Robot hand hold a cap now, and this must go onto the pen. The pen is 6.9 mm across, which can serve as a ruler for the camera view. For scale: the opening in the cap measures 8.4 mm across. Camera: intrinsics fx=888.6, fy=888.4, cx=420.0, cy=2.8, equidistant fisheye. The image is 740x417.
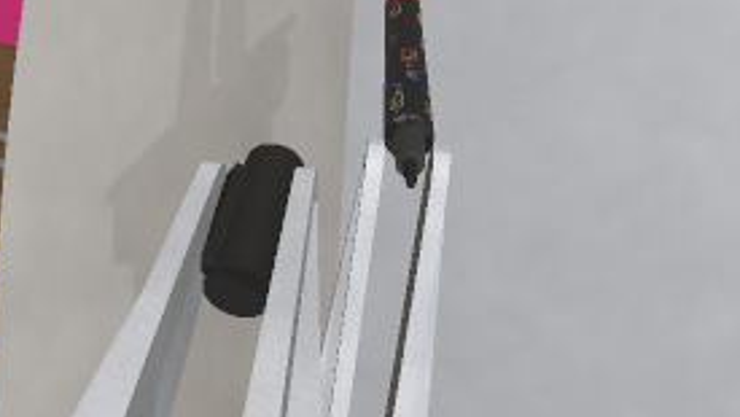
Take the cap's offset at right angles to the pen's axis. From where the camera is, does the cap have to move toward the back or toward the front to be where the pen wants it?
back
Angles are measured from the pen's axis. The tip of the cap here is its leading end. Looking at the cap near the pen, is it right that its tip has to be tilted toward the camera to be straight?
No
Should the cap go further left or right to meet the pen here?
right
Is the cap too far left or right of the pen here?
left
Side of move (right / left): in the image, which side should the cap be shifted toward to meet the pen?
Right
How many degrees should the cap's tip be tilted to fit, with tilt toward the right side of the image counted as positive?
-3.3°
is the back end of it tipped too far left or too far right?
left
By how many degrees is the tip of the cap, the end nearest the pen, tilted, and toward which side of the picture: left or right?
3.3° to the right
